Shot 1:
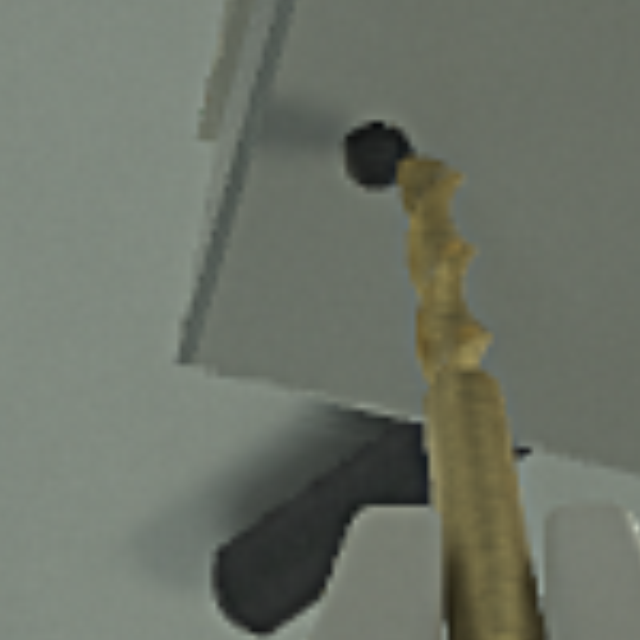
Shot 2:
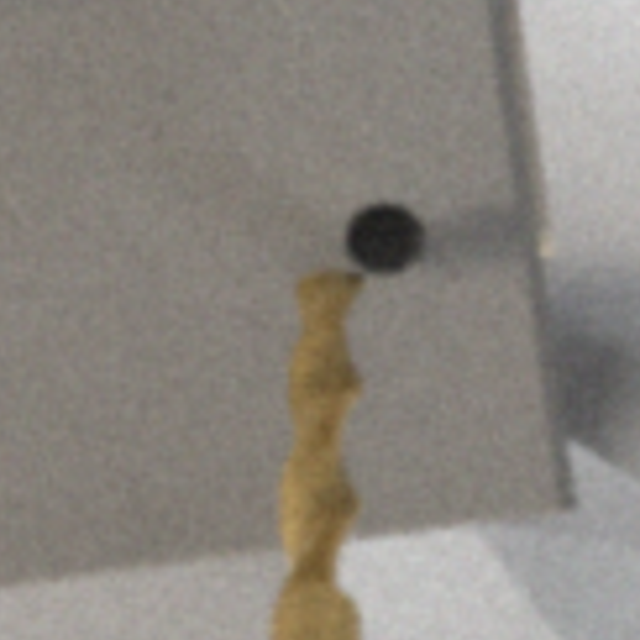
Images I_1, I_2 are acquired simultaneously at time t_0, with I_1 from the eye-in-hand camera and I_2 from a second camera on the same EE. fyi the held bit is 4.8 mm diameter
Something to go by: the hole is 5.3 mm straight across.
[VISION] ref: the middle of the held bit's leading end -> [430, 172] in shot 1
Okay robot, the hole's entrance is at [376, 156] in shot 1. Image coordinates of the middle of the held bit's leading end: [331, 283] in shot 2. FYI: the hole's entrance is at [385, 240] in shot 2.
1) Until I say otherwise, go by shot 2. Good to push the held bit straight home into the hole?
Not yet. Swing the held bit's rear end 3.9° towards the camera, pivoting on its leading end. Shift the held bit 3.6 mm right and 1.6 mm towards the camera. Then push it straight in.
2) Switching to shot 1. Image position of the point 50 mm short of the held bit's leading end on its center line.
[487, 567]
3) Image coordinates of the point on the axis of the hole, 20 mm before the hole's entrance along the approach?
[371, 294]
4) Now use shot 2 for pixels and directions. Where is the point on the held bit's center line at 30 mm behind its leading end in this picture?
[318, 578]
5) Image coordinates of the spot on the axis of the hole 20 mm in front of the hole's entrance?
[393, 395]
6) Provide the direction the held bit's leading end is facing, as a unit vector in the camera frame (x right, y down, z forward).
[0.03, -0.32, 0.95]
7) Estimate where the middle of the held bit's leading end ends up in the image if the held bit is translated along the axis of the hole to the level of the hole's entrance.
[331, 263]
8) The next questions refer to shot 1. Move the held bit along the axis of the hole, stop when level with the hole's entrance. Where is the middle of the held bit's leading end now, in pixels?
[429, 155]
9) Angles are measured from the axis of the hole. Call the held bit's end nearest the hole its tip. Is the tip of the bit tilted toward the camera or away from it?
away
